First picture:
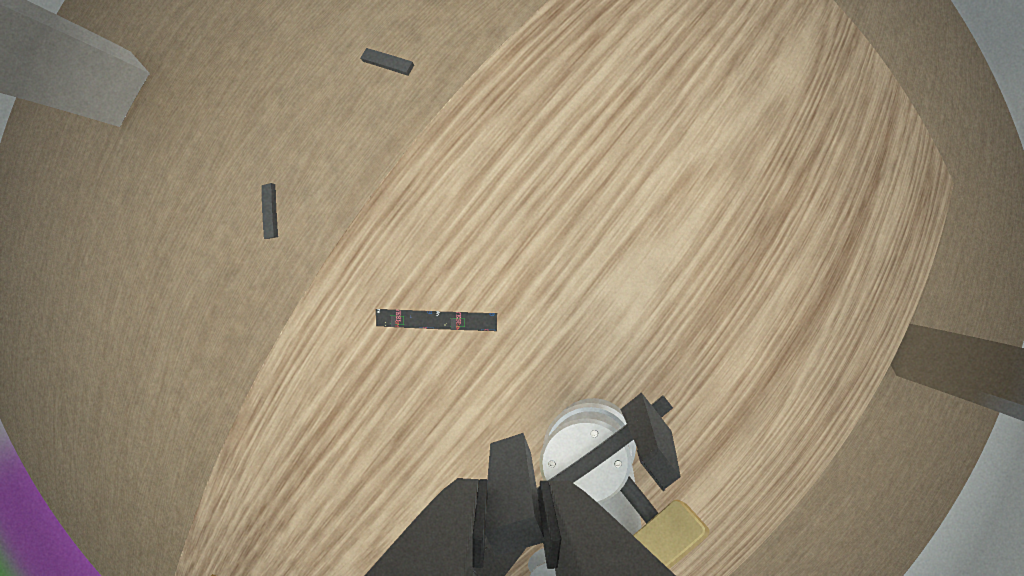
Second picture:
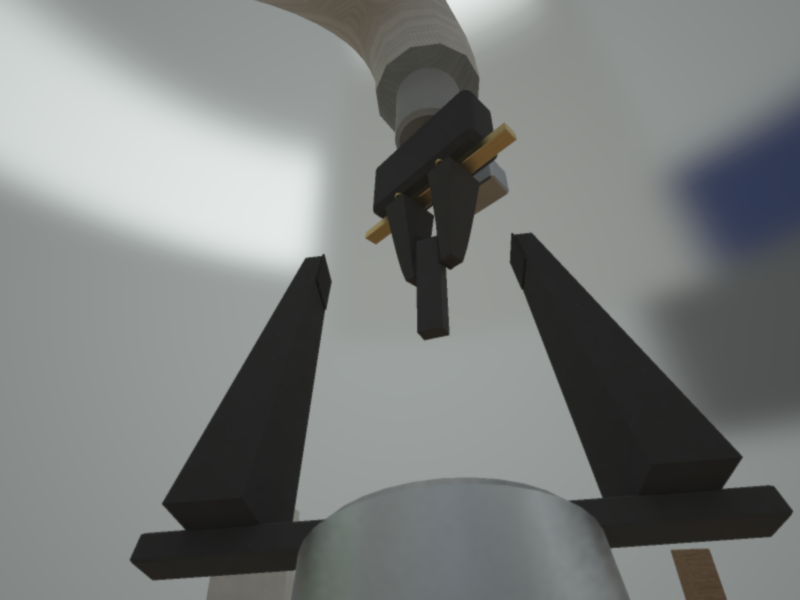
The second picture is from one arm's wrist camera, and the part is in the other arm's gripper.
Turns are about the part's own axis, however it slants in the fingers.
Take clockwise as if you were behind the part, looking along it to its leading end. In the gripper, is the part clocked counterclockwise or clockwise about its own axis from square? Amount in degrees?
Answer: counterclockwise, 22 degrees
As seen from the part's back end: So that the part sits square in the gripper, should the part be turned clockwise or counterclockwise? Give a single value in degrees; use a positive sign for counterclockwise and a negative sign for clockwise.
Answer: -22
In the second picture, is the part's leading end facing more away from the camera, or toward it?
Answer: toward
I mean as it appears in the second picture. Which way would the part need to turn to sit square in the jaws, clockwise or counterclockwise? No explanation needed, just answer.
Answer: counterclockwise
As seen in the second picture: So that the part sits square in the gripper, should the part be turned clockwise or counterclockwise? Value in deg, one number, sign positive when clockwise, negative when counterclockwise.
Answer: -22
